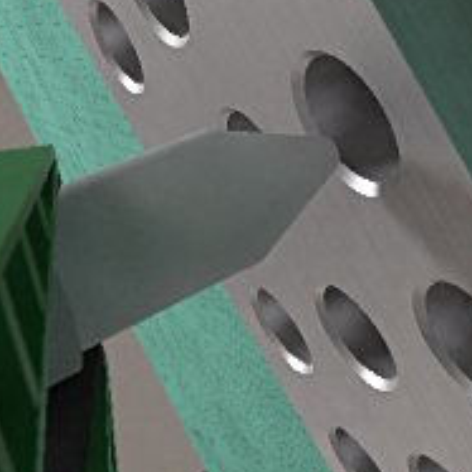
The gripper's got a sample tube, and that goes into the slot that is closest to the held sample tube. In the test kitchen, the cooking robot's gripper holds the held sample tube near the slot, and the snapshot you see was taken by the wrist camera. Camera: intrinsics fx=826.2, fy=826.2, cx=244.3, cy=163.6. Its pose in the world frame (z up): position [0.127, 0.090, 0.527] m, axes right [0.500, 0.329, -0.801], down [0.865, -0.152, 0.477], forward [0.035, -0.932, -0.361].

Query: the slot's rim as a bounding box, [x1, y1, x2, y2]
[296, 59, 392, 188]
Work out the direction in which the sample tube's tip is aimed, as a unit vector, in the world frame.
[0.12, -0.09, -0.99]
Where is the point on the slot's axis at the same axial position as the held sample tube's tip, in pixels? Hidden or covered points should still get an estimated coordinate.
(334, 129)
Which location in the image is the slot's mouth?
(342, 124)
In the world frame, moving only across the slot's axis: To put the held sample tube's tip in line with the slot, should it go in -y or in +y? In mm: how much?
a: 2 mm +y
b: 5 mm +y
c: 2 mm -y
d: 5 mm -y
b
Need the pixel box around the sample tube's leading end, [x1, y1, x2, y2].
[318, 136, 339, 168]
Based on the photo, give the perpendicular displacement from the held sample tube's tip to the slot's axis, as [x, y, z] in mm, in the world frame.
[-2.8, 5.5, 0.0]
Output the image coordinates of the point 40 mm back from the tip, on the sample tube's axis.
(92, 257)
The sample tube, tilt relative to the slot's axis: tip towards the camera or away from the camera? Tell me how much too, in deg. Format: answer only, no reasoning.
Away, 6°
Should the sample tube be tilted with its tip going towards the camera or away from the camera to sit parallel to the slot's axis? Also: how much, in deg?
Towards, 6°
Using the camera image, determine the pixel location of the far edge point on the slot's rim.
(315, 142)
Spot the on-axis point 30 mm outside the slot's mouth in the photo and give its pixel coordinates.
(173, 227)
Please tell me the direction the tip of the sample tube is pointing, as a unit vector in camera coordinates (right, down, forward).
[0.82, -0.35, 0.45]
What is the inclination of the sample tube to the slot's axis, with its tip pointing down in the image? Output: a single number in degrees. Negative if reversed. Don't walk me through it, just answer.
7
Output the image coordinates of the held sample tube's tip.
(328, 152)
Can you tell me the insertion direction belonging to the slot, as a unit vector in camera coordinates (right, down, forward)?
[0.80, -0.48, 0.36]
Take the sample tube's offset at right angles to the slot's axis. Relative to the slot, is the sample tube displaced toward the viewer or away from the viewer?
Away from the viewer
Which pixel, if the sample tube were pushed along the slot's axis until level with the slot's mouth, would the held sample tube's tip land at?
(336, 147)
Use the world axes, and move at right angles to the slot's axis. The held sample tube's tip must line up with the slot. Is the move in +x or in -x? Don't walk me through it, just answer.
-x
